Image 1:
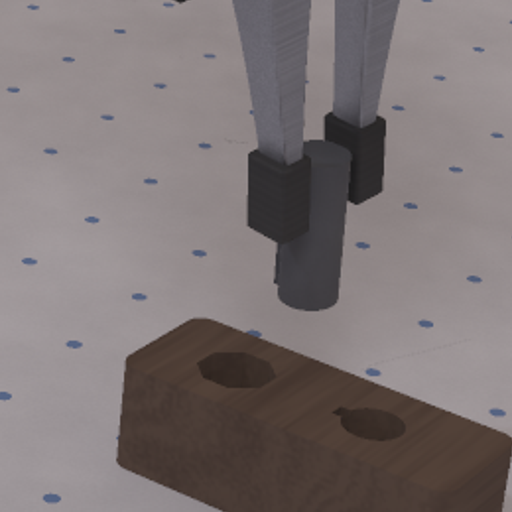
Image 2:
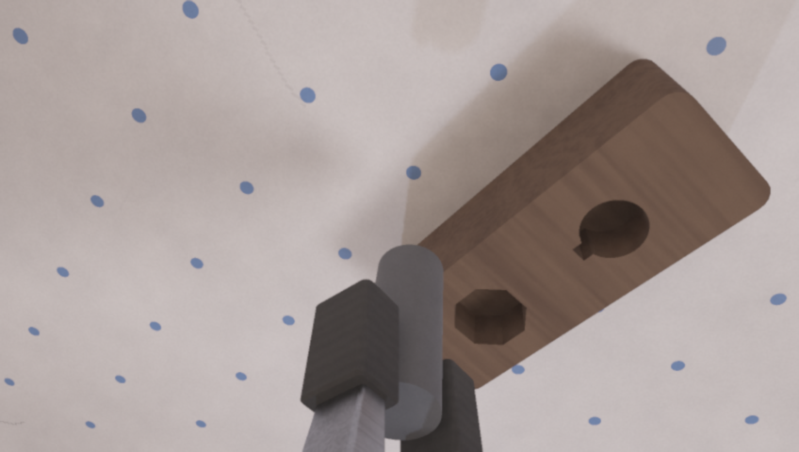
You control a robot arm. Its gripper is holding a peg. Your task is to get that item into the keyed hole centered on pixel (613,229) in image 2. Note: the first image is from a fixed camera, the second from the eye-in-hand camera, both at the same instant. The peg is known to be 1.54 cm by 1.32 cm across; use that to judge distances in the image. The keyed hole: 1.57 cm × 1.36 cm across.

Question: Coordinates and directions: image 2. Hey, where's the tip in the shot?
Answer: (410, 271)
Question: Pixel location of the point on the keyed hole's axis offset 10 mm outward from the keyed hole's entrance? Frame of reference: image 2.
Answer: (625, 256)
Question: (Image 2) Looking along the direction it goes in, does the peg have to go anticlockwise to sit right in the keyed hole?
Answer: Yes
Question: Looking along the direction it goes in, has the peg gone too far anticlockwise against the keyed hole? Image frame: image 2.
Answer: No
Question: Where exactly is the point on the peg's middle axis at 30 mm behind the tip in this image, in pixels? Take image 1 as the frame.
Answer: (318, 172)
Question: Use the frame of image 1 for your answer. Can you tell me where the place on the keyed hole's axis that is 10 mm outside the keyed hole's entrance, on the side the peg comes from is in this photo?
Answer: (379, 381)
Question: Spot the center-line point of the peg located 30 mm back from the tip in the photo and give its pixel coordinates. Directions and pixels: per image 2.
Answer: (399, 388)
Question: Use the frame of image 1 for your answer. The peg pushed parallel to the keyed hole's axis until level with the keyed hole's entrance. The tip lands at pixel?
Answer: (303, 333)
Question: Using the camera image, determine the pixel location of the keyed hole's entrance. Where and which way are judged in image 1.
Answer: (373, 424)
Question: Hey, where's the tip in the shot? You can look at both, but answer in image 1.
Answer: (307, 295)
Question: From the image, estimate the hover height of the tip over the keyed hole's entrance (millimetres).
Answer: 9.2 mm
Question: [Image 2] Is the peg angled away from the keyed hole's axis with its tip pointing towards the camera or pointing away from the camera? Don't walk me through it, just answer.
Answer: towards
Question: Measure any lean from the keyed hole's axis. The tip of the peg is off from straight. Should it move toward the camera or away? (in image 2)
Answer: away
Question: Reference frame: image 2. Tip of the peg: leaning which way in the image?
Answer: Left
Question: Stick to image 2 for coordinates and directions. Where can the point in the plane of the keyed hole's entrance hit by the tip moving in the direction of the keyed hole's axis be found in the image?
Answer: (414, 247)
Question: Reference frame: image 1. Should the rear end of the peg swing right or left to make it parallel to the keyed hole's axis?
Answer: right
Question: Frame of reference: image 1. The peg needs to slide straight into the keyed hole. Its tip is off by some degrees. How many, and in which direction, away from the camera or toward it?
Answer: 3 degrees, away from the camera.
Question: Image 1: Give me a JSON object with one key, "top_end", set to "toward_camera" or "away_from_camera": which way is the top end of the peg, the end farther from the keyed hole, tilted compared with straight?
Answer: {"top_end": "toward_camera"}
